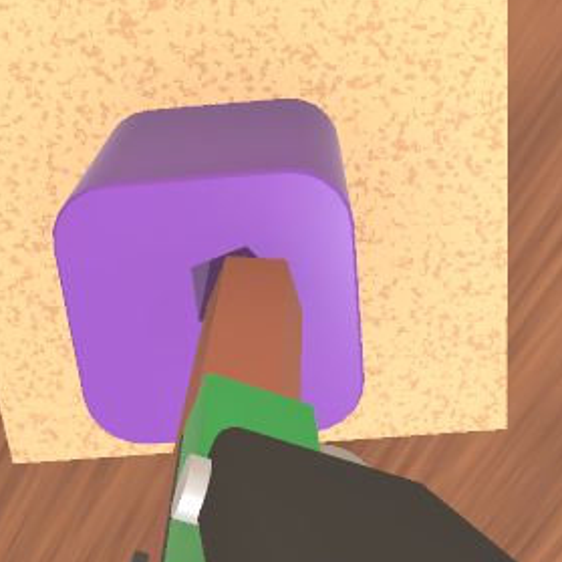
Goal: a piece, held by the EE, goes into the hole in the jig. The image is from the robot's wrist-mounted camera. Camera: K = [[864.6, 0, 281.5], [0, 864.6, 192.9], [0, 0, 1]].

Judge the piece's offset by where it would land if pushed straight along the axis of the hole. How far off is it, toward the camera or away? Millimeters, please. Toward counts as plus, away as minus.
+1 mm
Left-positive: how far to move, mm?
4 mm
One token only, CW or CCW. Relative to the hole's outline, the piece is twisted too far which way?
CW
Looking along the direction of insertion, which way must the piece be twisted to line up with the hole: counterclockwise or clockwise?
counterclockwise
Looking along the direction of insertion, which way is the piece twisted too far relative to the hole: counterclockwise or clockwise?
clockwise
